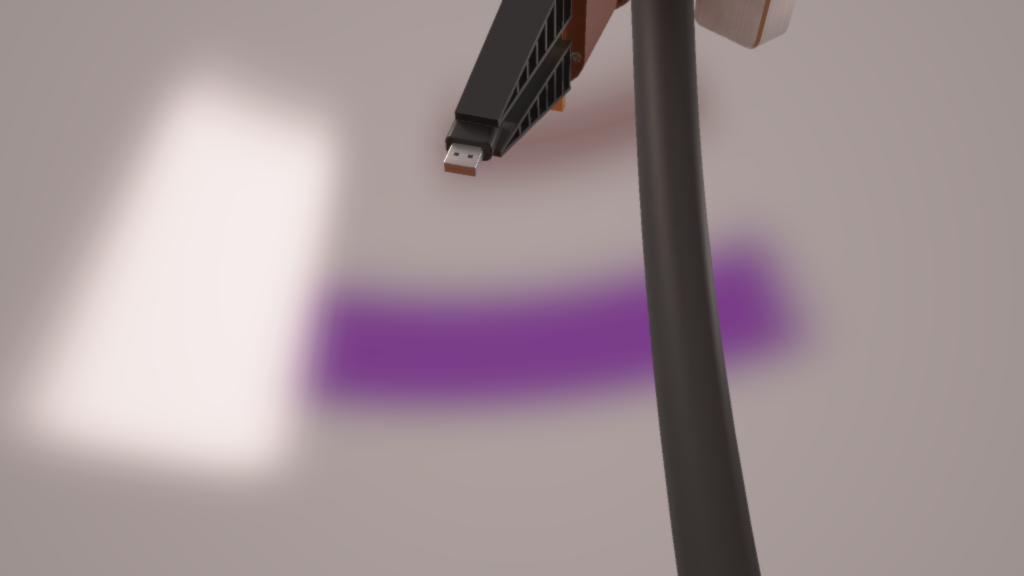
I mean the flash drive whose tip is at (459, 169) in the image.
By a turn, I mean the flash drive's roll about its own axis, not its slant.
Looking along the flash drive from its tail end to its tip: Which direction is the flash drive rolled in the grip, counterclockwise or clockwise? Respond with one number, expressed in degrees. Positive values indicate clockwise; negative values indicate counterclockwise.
-4
